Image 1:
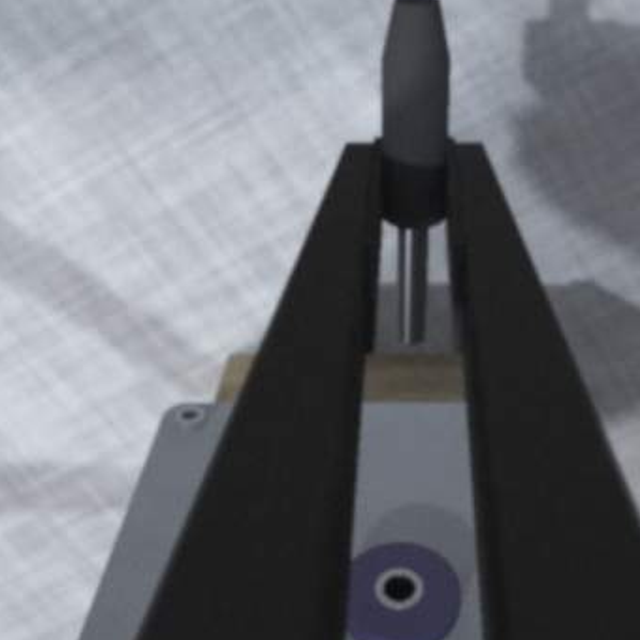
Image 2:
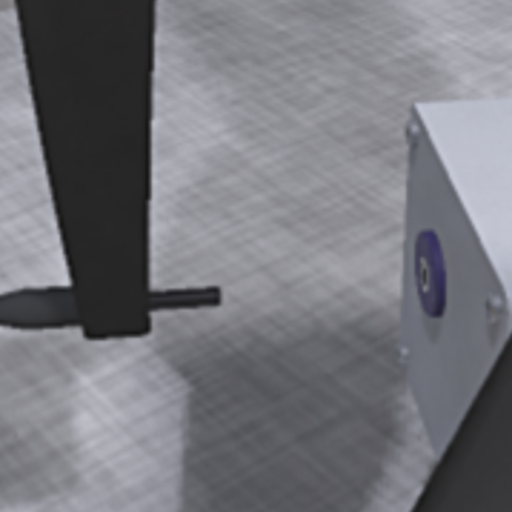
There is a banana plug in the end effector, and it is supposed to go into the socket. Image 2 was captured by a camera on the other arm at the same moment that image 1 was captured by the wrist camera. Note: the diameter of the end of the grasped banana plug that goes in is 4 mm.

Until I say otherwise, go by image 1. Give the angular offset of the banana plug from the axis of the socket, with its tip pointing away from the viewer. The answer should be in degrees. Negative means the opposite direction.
0
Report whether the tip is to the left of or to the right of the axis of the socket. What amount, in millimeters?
1.6 mm right
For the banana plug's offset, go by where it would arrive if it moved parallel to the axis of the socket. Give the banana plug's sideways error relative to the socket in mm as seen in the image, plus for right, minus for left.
+1.6 mm
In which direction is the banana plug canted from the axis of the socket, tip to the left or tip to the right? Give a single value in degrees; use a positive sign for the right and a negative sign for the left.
-1
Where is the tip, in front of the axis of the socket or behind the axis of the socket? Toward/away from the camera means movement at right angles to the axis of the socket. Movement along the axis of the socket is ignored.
Behind
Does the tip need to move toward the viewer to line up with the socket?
Yes
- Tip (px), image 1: [411, 338]
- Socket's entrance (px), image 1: [399, 588]
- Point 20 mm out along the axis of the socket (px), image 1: [398, 473]
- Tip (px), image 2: [221, 295]
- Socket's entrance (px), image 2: [424, 274]
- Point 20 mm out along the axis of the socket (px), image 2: [323, 283]
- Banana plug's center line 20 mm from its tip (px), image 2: [118, 303]
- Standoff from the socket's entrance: 39.9 mm
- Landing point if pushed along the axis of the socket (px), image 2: [421, 277]
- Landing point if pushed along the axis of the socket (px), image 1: [410, 577]
